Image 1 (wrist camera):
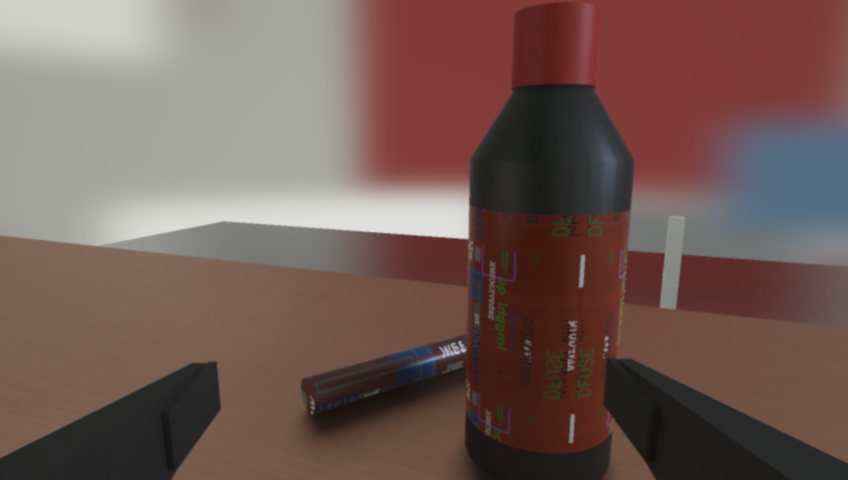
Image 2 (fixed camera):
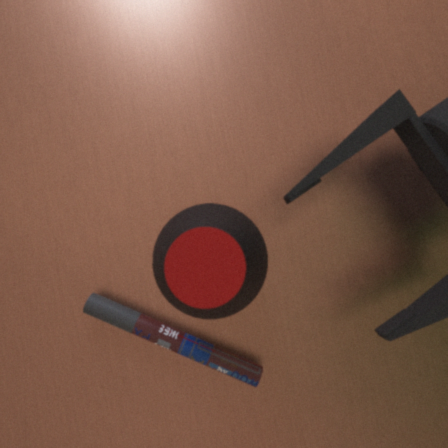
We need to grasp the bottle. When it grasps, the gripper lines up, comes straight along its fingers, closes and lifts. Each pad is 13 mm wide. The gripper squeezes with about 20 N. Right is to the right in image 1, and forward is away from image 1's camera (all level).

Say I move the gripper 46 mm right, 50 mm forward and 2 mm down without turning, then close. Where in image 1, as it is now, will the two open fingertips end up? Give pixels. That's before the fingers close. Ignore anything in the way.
(410, 321) and (683, 319)

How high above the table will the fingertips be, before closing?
55 mm

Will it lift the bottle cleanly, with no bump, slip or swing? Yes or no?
Yes
